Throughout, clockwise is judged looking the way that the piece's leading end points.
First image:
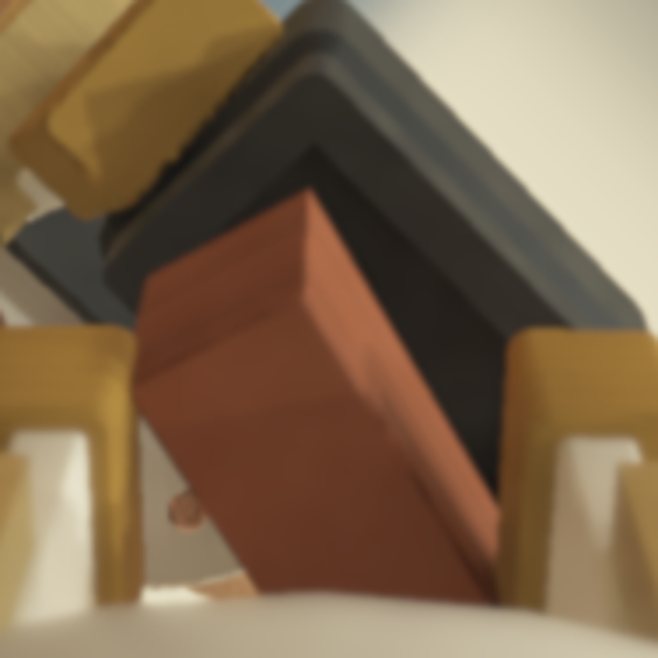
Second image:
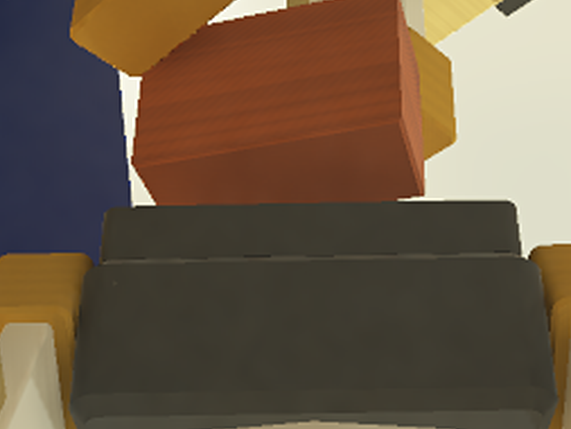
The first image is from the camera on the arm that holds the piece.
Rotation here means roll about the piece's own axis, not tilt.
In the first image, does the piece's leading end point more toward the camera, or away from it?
away
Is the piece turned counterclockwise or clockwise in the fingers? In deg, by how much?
counterclockwise, 30°
